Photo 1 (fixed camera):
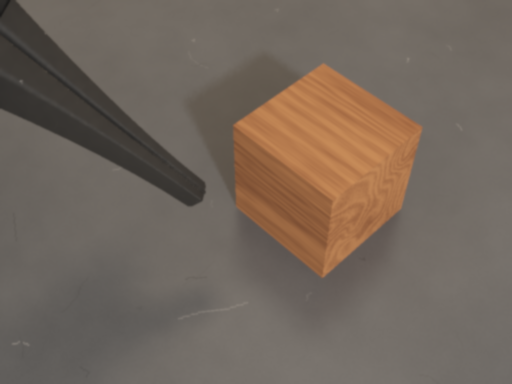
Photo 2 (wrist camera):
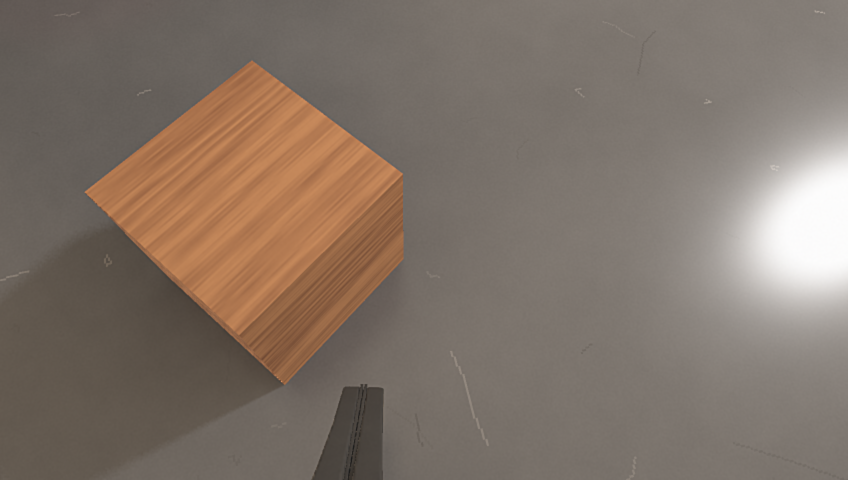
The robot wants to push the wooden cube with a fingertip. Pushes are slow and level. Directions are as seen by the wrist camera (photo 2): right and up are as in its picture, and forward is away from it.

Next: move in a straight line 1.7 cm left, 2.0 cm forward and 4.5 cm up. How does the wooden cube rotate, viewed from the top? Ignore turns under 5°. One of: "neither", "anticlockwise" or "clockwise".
anticlockwise
